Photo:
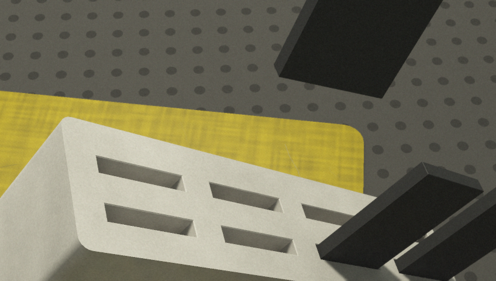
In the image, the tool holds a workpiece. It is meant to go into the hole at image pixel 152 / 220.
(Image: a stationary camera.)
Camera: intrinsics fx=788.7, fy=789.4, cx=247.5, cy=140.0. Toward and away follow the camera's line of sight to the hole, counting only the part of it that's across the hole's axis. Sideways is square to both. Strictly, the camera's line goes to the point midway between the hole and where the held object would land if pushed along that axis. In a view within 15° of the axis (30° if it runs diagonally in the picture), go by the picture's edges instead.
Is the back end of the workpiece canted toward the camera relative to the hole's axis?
yes
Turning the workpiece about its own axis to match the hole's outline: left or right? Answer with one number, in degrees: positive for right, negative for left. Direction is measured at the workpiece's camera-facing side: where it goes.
7.0
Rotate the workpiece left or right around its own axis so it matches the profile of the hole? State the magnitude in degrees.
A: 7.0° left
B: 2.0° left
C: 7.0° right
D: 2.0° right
C
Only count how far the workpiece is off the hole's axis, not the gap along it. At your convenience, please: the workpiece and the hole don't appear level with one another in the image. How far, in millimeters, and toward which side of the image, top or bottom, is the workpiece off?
Toward the bottom, 7.3 mm
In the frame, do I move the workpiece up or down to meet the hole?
up
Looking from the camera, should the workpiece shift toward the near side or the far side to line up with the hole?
Near side
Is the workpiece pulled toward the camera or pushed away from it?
pushed
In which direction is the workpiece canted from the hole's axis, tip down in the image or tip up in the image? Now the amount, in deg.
15.1° down
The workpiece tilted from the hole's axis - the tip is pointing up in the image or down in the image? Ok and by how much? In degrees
15.1° down
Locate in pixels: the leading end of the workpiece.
(328, 82)
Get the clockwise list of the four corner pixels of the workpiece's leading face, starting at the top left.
(273, 65), (375, 87), (381, 99), (278, 77)
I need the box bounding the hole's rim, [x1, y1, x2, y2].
[105, 203, 197, 237]
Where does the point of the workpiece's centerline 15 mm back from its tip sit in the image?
(352, 39)
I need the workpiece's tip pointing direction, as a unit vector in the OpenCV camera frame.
[-0.38, 0.74, 0.55]
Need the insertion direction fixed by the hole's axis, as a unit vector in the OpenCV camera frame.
[-0.60, 0.59, 0.53]
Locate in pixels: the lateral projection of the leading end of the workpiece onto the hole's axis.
(302, 71)
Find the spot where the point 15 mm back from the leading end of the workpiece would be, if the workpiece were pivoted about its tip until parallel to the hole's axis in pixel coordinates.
(364, 47)
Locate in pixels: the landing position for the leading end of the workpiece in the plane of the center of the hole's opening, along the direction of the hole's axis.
(178, 226)
